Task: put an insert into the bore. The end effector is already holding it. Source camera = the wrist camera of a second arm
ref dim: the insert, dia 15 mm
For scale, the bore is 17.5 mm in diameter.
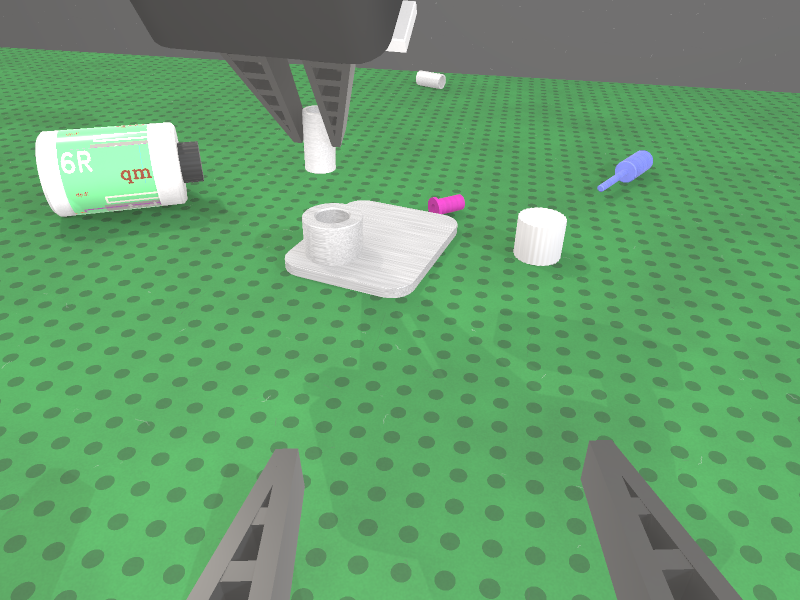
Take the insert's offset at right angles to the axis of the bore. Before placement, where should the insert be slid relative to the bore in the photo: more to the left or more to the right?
It should be slid more to the right.
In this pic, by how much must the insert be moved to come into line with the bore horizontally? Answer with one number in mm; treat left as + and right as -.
-4.6 mm
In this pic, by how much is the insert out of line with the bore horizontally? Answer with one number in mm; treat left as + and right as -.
+4.6 mm
